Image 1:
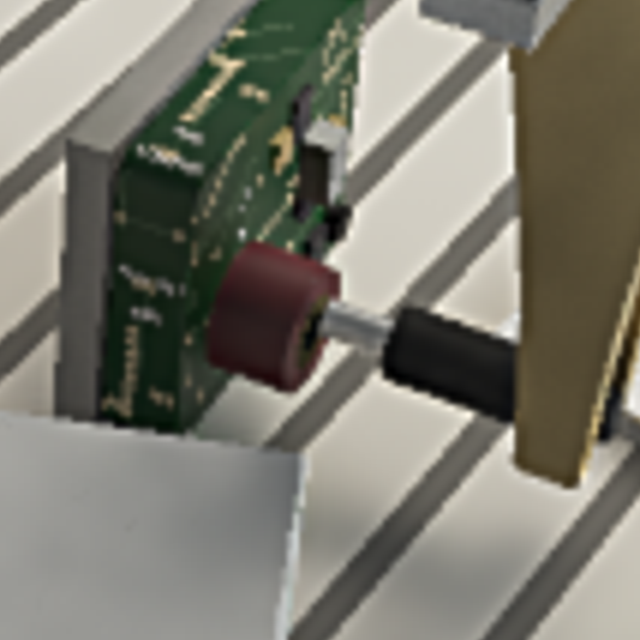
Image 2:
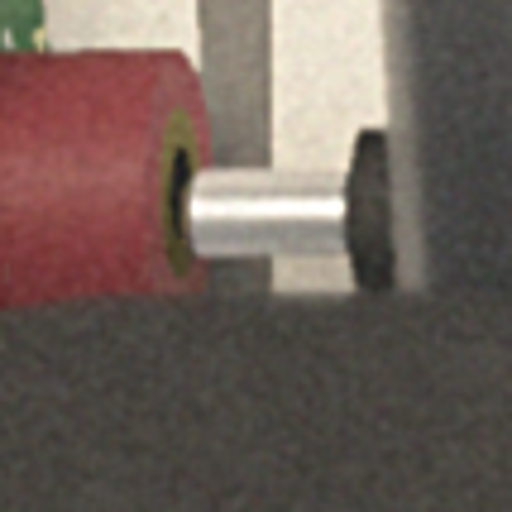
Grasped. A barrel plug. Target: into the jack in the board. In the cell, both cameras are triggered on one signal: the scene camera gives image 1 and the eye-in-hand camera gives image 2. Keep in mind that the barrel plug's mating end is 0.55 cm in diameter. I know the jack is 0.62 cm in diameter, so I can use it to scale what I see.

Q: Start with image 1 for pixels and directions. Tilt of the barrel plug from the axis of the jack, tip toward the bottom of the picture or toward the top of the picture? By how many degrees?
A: 1° down
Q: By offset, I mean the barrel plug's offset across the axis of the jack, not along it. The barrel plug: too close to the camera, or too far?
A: Too close
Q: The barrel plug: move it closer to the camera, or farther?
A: Farther
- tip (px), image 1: (322, 316)
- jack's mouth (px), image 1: (312, 332)
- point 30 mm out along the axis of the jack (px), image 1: (514, 406)
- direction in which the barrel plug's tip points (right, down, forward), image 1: [-0.87, -0.31, 0.39]
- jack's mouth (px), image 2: (180, 192)
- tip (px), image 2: (188, 213)
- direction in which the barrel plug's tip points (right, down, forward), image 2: [-1.00, 0.01, 0.00]
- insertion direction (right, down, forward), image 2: [-1.00, 0.01, -0.02]
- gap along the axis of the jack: 1.2 mm
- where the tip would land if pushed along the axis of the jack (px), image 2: (169, 214)
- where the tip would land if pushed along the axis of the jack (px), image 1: (314, 313)
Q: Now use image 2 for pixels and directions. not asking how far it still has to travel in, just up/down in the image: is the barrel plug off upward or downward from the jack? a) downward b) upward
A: a
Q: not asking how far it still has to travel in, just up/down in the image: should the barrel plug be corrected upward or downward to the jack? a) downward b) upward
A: b
